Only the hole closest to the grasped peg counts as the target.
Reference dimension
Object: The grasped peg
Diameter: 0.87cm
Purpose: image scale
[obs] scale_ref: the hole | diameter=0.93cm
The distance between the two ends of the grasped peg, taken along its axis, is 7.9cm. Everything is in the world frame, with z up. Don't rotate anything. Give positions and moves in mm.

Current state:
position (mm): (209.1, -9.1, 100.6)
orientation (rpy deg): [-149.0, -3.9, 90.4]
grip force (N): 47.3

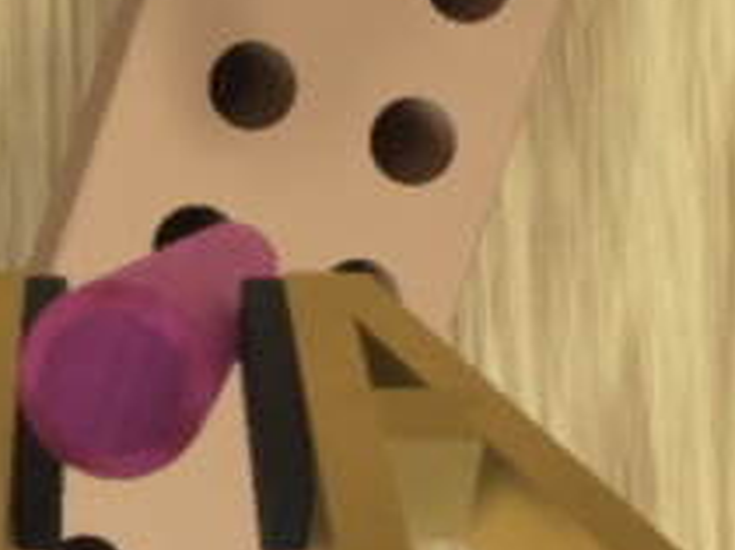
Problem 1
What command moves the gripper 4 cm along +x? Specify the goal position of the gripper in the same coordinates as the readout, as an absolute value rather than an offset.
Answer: (249.1, -9.1, 100.6)
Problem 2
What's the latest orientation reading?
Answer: [-149.0, -3.9, 90.4]
